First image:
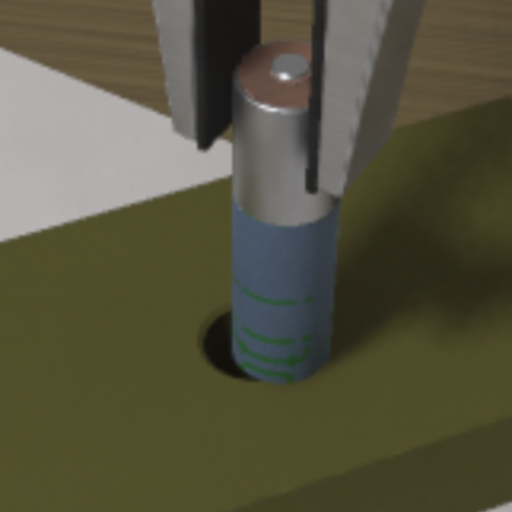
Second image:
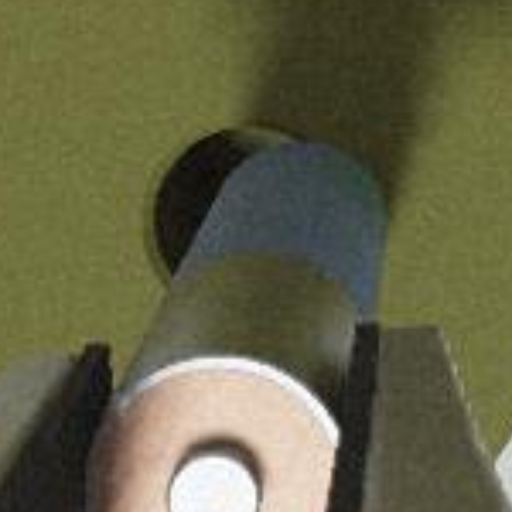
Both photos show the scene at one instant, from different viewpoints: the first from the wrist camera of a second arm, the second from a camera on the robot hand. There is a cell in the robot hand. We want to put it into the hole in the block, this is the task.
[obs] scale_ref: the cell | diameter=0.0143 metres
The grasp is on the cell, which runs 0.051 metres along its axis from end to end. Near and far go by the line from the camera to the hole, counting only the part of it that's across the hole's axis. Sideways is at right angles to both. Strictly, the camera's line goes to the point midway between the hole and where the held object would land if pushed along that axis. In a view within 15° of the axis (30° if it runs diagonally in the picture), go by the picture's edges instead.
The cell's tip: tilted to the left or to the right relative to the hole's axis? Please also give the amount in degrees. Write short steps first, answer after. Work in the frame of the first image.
Tip at (281, 348)
50 mm back along its center line: (290, 73)
If it were straight, that would be at (275, 67)
The difference has a component of 14.6 px to the right
At about 8.09 px/mm, that's 14.6 / 8.09 = 1.8 mm
Its back end leans asin(1.8 / 50) = 2° that way, so its tip points to the left
Final answer: left, 2°
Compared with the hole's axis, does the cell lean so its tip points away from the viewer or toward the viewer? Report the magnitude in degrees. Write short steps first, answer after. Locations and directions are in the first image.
If it were straight, the cell would be seen about 44° from end-on
It's seen about 43° from end-on
Its back end leans 44 - 43 = 1° toward the viewer, so its tip points away from the viewer
Final answer: away, 1°
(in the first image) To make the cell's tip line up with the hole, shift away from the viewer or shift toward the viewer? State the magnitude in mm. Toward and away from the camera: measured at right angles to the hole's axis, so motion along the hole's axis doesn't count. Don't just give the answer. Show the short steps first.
The first image: tip at (281, 348), hole at (256, 338)
The second image: tip at (299, 226), hole at (246, 223)
Let g be the gap along the axis, d the offset away from the first image's camera, and s the offset to the right in the first image
s ≈ 3.6 mm
In the first image it looks -1.6 mm out along the axis: 0.7 g + 0.71 d - 0.01 s = -1.6
In the second image it looks 3.9 mm across the axis (right is positive): -0.91 d + 0.42 s = 3.9
Solving: g = 0.4 mm, d = -2.6 mm
Final answer: away, 2.6 mm
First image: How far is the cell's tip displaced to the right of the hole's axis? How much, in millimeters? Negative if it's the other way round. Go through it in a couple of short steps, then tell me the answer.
Tip at (281, 348), hole at (256, 338)
Gap along the axis ≈ 0.4 mm
Pushed straight in, it lands at (281, 350)
Its miss has a component of 24.5 px to the right
Scale that way ≈ 6.87 px/mm
Offset = 24.5 / 6.87 = 3.6 mm
Final answer: 3.6
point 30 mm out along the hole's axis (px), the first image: (250, 180)
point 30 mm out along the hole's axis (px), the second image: (170, 350)
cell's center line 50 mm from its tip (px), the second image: (216, 488)
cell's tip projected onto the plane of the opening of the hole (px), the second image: (300, 225)
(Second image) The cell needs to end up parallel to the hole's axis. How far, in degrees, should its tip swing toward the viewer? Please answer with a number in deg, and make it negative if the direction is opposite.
1
